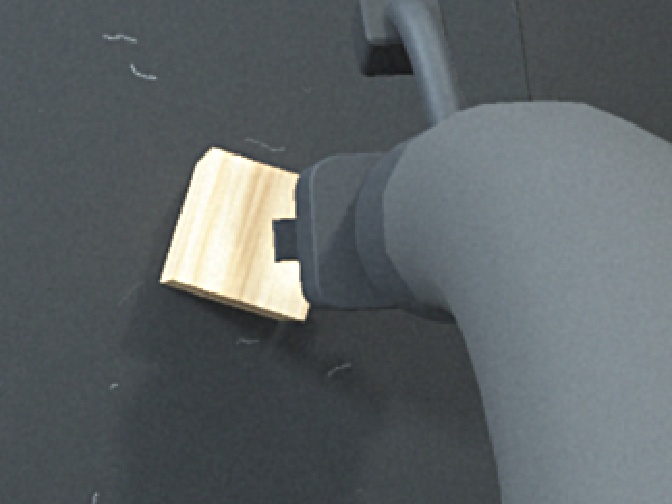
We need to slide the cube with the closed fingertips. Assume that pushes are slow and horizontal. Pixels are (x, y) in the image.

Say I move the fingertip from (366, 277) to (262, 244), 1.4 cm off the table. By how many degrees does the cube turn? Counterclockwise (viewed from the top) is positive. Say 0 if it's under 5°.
0
